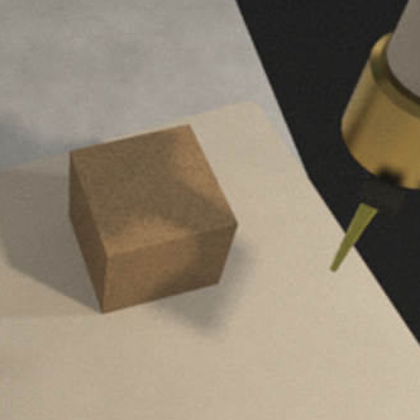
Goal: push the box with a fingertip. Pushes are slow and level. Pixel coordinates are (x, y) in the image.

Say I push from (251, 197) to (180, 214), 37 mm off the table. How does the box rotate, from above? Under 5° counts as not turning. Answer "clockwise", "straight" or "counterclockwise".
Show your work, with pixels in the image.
In the image, it goes mostly left.
The center of mass is at (145, 219). Projected to the push's height, it's at (145, 224).
The push's line passes through the center of mass.
Pushing left, through the center of mass, slides it with almost no turn.
Answer: straight
